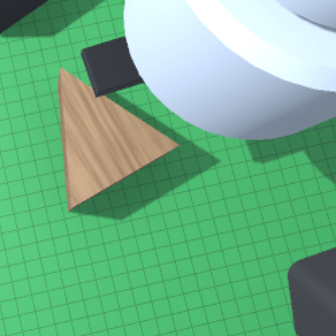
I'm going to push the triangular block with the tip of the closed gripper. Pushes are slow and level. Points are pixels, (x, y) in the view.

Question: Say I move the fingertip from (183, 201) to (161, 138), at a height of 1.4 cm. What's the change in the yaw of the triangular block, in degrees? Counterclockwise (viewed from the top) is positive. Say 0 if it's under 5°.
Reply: 24

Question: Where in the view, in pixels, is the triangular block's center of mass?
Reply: (99, 145)

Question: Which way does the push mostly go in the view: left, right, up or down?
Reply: up
